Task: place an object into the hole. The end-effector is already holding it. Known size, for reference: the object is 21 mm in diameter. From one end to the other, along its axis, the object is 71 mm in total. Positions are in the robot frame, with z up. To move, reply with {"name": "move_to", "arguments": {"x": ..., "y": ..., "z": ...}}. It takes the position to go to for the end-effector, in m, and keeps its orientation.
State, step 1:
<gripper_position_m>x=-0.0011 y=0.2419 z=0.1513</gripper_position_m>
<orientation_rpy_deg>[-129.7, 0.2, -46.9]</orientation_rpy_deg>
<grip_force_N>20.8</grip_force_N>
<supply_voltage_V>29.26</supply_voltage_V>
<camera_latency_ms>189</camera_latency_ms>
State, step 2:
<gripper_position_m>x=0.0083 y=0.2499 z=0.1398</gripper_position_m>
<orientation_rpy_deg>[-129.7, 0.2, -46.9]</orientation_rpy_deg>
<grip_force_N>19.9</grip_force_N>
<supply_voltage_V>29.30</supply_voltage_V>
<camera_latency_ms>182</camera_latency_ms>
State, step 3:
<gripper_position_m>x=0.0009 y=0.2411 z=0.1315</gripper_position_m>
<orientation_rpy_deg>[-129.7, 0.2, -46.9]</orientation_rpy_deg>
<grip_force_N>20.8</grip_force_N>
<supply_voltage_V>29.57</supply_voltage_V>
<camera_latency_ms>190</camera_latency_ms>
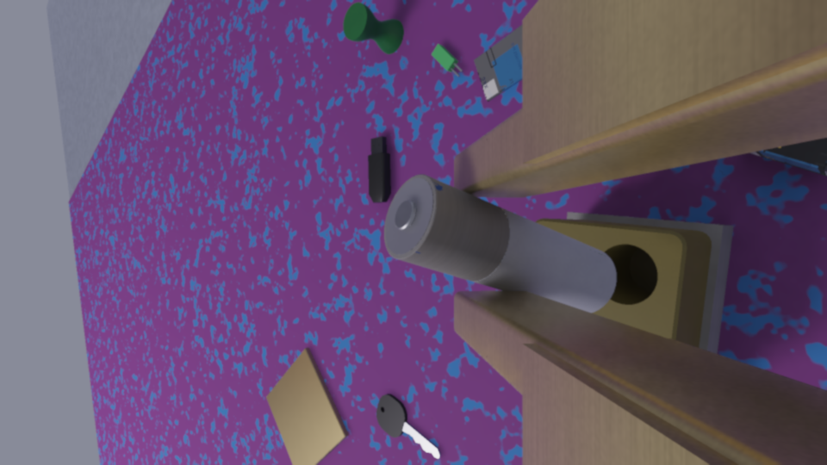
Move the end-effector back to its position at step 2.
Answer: {"name": "move_to", "arguments": {"x": 0.0083, "y": 0.2499, "z": 0.1398}}
